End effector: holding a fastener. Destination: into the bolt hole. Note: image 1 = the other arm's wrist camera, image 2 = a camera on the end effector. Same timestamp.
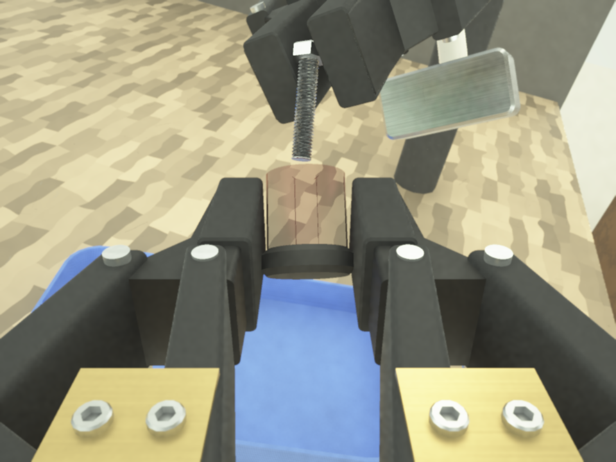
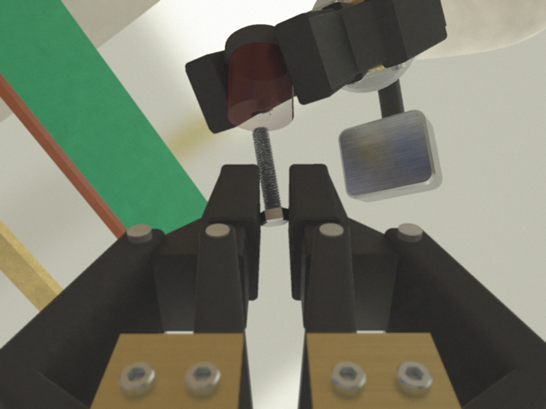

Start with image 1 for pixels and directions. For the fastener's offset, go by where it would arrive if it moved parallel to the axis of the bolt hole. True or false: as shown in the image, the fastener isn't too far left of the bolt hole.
False
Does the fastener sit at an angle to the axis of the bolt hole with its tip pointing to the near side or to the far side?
Far side
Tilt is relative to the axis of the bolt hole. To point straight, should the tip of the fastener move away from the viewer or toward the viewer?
toward
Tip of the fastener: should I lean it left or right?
Right.
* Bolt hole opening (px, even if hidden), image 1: x=305, y=175
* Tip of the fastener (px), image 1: x=301, y=159
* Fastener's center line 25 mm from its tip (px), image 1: x=309, y=56
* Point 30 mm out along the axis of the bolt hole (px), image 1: x=302, y=59
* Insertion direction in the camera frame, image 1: [0.03, 0.98, -0.18]
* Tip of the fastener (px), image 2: x=260, y=130
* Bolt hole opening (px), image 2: x=260, y=116
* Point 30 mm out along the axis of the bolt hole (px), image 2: x=260, y=218
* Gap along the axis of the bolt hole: 3.6 mm
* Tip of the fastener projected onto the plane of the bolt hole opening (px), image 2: x=260, y=118
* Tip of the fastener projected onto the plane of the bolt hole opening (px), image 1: x=301, y=174
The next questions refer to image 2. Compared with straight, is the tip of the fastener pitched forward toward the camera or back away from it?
The tip is pitched forward toward the camera.
